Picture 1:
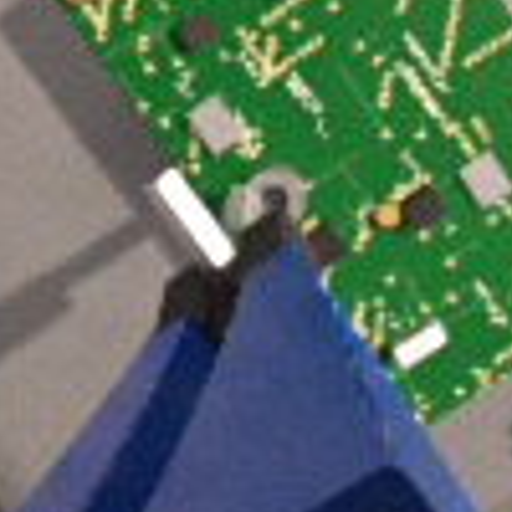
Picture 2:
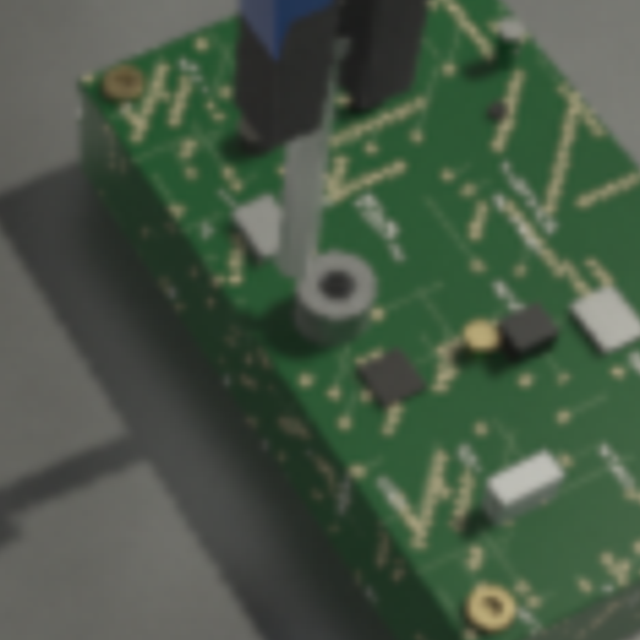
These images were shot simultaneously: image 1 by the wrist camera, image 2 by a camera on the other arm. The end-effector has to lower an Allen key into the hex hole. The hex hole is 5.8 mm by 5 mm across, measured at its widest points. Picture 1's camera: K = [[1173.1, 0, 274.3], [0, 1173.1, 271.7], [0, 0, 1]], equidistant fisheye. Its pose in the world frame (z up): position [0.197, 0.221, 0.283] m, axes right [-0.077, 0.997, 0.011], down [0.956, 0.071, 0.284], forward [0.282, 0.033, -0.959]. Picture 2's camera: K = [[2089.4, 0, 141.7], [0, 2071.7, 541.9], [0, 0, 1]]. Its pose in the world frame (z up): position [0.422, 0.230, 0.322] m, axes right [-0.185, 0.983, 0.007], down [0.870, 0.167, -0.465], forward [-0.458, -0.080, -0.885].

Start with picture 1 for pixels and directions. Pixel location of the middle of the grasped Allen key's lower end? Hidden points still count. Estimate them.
(239, 197)

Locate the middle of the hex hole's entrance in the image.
(274, 200)

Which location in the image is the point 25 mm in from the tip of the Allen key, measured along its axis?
(236, 232)

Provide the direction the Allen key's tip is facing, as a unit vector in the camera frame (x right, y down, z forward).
[0.00, -0.29, 0.96]

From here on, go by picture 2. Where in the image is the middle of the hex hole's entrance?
(336, 284)

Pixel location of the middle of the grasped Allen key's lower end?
(295, 265)

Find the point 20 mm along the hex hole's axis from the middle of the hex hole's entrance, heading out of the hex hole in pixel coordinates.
(349, 200)

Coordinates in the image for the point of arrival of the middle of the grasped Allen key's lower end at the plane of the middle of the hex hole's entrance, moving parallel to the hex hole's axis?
(293, 274)

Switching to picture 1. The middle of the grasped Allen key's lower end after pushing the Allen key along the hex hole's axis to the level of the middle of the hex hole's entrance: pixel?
(240, 194)

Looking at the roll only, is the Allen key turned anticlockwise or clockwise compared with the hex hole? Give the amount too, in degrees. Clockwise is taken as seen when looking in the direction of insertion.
Unclear from this view: probably between 29° clockwise and 13° anticlockwise. I'd look again from closer, or from another side.

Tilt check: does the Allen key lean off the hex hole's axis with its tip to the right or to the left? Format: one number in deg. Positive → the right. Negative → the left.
0

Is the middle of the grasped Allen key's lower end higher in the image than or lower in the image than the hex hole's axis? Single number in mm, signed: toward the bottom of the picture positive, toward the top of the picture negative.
-1.1

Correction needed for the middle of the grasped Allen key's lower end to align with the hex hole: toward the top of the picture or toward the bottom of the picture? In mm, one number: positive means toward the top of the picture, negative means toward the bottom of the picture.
-1.1
